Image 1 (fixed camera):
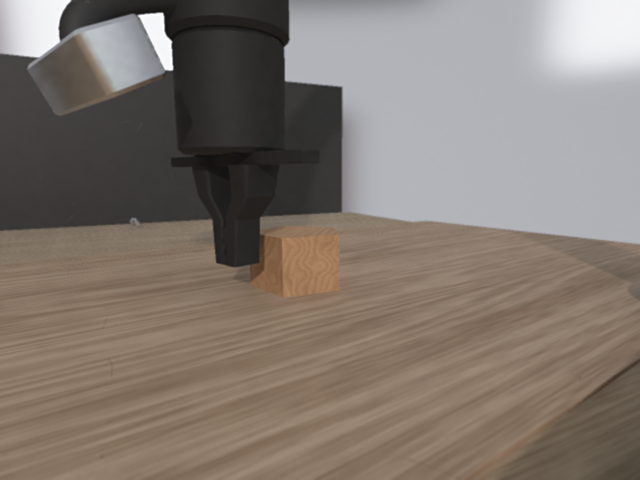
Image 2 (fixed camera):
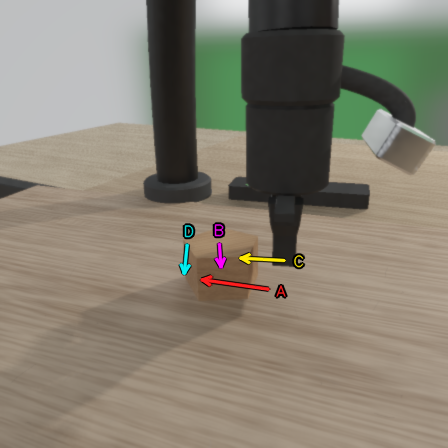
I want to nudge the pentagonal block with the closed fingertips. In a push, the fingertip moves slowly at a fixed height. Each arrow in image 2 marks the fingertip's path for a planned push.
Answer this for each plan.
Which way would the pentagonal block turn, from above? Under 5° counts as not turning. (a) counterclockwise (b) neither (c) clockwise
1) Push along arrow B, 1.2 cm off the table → b
